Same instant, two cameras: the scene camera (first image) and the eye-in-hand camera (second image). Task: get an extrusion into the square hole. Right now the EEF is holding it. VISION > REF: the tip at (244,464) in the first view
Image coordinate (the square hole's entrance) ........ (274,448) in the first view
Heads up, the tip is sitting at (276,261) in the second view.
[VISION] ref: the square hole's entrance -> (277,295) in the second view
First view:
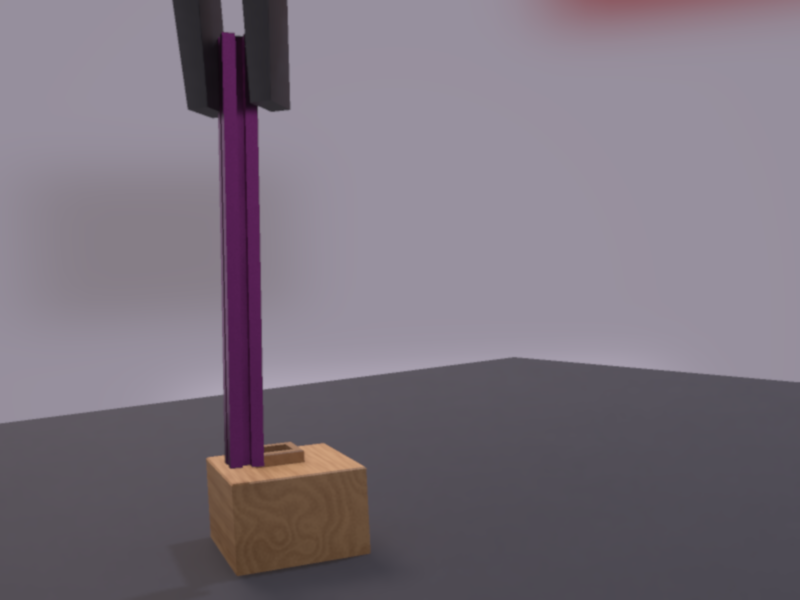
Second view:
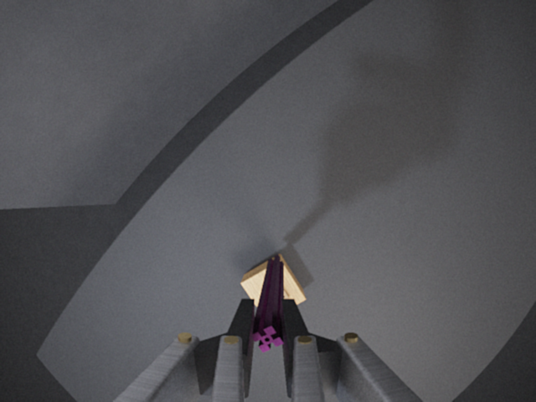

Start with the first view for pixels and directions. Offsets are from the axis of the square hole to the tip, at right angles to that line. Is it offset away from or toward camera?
Toward
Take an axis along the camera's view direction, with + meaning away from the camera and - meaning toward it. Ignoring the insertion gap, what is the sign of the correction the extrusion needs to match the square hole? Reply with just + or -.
+
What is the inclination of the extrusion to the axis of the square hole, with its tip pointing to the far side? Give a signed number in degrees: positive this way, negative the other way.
0
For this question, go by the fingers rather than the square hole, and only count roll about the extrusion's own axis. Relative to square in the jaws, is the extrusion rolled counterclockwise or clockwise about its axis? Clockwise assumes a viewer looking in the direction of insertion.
Counterclockwise
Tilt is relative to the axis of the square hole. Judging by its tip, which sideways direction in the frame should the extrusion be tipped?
Right
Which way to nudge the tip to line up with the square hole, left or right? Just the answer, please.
Right
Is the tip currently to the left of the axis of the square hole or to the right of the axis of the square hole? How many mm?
9.6 mm left
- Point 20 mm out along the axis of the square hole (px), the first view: (270,389)
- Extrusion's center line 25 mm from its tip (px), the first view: (242,381)
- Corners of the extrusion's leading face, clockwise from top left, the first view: (224,462), (257,459), (264,466), (230,469)
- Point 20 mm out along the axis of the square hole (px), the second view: (277,304)
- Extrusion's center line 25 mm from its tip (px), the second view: (275,270)
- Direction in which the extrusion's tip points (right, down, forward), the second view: [0.06, -0.03, 1.00]
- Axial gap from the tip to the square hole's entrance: 2.0 mm
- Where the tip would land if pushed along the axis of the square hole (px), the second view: (276,261)
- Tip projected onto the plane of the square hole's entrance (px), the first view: (244,470)
